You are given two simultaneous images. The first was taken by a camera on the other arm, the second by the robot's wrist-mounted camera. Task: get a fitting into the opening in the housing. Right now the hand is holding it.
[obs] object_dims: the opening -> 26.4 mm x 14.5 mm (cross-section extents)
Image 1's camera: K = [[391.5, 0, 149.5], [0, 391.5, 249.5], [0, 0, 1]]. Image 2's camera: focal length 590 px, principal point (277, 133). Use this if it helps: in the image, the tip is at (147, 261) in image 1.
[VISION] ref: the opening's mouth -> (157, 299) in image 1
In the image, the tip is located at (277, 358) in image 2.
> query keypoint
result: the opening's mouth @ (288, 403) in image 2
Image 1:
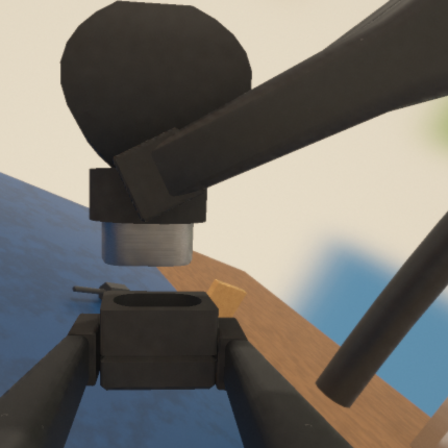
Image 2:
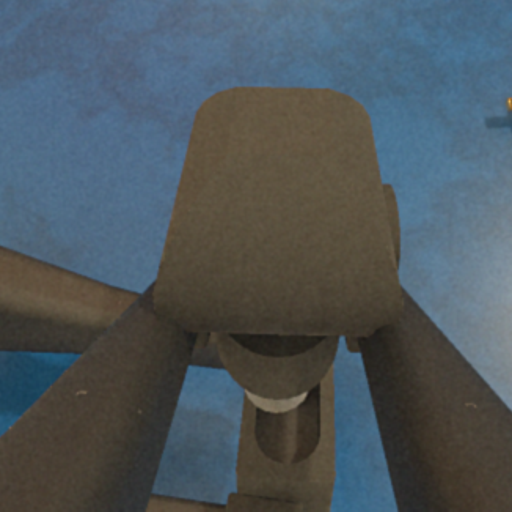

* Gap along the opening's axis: 12.0 mm
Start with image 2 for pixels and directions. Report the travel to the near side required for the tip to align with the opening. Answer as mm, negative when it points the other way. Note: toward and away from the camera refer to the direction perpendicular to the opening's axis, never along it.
3.5
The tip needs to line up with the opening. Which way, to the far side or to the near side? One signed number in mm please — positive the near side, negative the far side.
3.5
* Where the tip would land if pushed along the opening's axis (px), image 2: (276, 388)
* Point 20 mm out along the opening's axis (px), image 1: (158, 232)
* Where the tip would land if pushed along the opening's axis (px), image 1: (146, 302)
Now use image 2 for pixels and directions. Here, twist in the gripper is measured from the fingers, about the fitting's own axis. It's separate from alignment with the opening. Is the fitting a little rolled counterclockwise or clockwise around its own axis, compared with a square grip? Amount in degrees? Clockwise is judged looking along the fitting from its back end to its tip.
0 degrees
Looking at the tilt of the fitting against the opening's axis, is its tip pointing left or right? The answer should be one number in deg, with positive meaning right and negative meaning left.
0
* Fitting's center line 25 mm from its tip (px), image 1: (148, 172)
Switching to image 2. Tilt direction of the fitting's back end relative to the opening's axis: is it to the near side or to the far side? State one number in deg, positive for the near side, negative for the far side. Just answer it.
0
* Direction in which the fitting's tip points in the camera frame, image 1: [-0.02, 0.99, 0.15]
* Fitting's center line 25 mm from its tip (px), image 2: (278, 284)
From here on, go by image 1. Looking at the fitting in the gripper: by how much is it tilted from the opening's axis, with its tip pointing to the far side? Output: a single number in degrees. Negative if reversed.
0
